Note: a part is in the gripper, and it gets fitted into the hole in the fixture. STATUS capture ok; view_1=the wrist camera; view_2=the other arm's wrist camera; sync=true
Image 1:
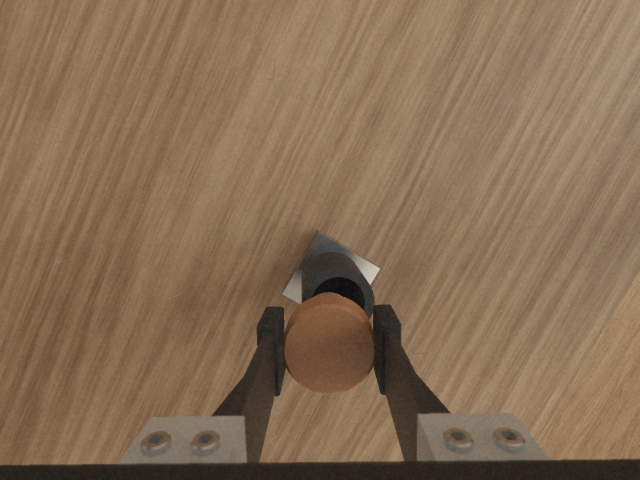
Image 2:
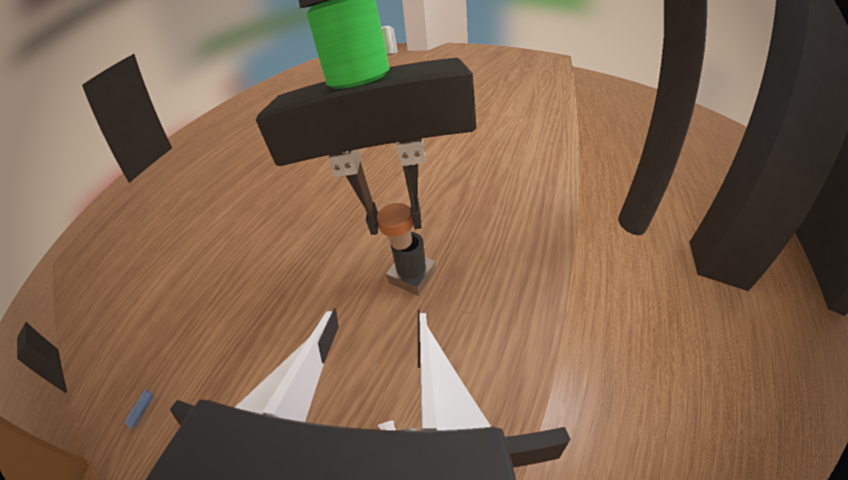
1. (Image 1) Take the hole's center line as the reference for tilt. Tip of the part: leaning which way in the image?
Right

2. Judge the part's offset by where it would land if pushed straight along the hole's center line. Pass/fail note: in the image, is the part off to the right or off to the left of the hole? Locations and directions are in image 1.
Off to the left

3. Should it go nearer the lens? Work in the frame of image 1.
Yes

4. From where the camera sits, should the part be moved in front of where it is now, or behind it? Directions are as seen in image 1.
in front
